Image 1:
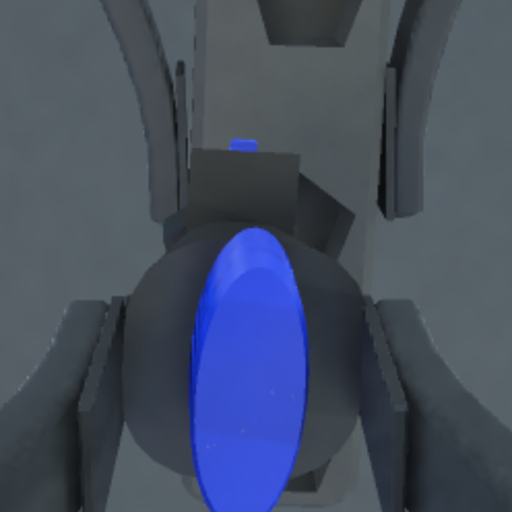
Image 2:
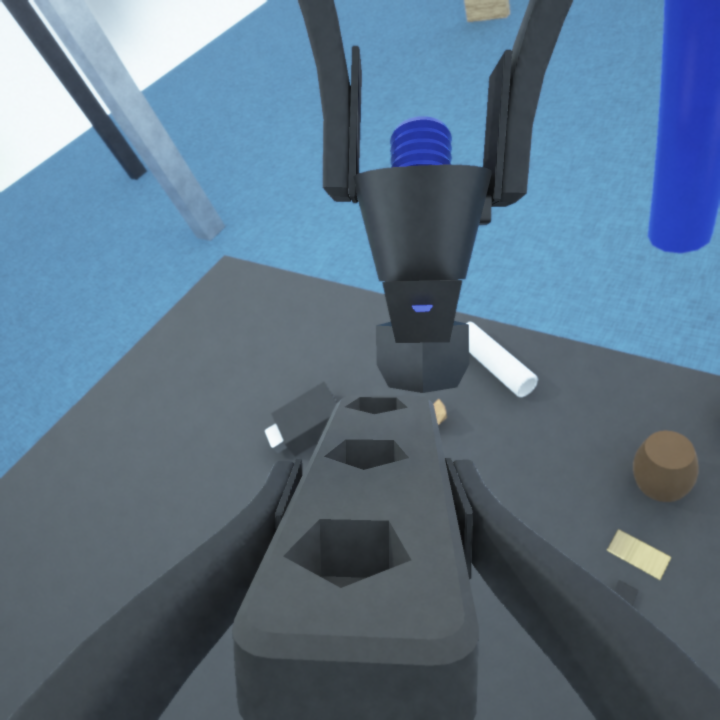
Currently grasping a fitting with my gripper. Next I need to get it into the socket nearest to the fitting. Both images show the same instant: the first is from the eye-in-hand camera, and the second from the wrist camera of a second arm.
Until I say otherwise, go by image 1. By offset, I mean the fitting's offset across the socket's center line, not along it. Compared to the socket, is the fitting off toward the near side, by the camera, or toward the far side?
Toward the near side, 10.9 mm.

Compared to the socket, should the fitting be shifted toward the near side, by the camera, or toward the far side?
Toward the far side, 10.9 mm.

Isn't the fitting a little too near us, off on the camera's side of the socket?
Yes

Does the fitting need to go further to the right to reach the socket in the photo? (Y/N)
Y

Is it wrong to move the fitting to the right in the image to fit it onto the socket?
No

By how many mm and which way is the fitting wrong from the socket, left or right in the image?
14.1 mm left

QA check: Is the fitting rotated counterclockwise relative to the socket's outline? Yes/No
No

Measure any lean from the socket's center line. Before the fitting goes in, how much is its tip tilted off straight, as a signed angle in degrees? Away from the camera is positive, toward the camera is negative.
-2°
